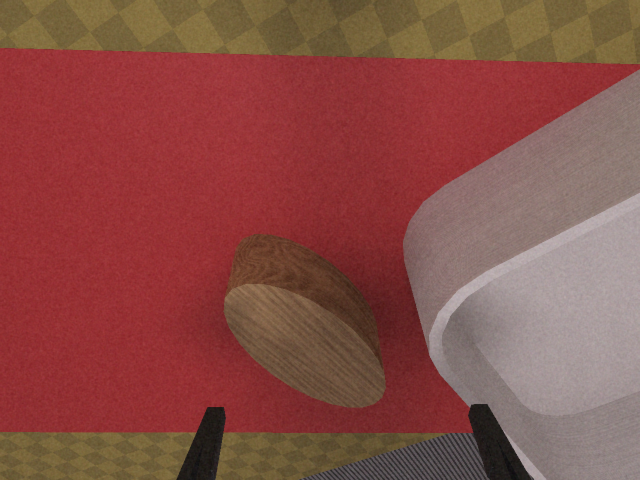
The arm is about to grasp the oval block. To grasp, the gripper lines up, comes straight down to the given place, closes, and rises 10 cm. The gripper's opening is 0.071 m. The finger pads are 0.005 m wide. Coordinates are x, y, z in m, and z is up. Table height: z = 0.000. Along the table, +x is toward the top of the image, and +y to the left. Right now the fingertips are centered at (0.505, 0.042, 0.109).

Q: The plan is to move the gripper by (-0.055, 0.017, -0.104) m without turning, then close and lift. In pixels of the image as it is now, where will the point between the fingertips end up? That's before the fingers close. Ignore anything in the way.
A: (299, 307)

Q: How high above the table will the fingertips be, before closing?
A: 0.006 m

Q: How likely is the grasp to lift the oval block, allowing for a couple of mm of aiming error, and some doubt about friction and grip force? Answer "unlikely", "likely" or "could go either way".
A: could go either way

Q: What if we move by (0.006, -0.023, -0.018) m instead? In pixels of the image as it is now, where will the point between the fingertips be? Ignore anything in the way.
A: (417, 347)

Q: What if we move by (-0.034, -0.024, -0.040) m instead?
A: (398, 375)
